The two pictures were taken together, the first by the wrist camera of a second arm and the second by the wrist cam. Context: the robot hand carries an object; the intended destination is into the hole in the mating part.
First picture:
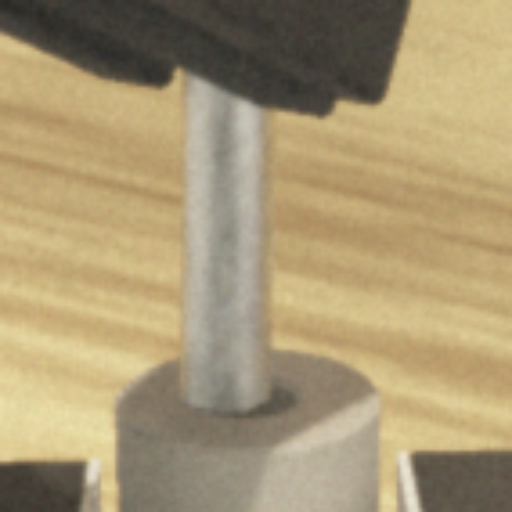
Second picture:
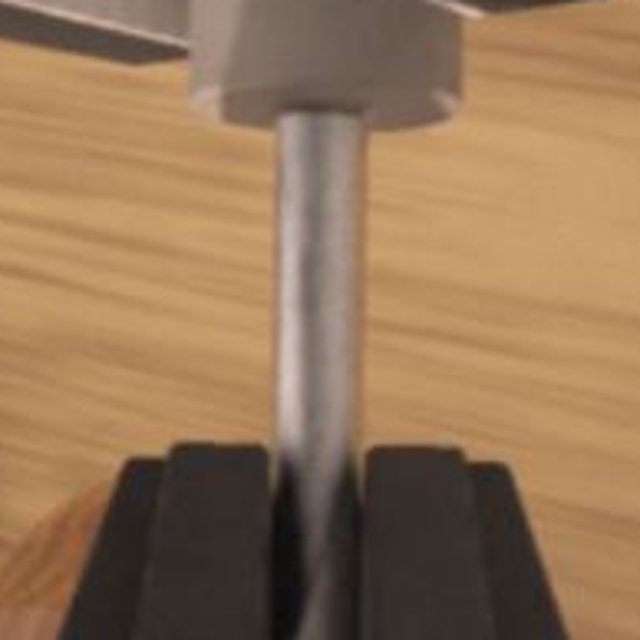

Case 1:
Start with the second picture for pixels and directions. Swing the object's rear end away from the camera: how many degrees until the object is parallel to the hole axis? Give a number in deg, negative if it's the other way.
-3

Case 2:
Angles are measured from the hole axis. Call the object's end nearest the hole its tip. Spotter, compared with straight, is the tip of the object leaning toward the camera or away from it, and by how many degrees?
Toward the camera, 3°

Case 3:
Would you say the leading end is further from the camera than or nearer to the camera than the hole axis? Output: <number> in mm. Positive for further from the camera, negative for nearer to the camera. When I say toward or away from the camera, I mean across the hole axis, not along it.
-3

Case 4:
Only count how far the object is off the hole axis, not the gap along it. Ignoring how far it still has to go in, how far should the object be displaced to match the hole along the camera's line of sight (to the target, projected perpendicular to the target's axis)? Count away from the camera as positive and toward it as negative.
+3 mm
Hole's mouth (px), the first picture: (248, 395)
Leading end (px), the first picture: (226, 400)
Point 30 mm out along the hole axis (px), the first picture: (242, 2)
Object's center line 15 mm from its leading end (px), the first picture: (228, 203)
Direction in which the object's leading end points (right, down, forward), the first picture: [-0.03, 0.97, 0.23]
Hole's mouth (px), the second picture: (325, 111)
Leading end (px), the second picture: (322, 113)
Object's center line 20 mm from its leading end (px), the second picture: (318, 396)
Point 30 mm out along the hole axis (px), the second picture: (319, 525)
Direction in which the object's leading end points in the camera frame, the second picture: [0.02, -1.00, -0.05]
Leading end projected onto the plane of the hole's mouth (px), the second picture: (322, 103)
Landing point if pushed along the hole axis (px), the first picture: (226, 409)

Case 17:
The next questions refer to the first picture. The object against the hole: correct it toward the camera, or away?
away

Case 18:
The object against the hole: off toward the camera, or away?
toward the camera
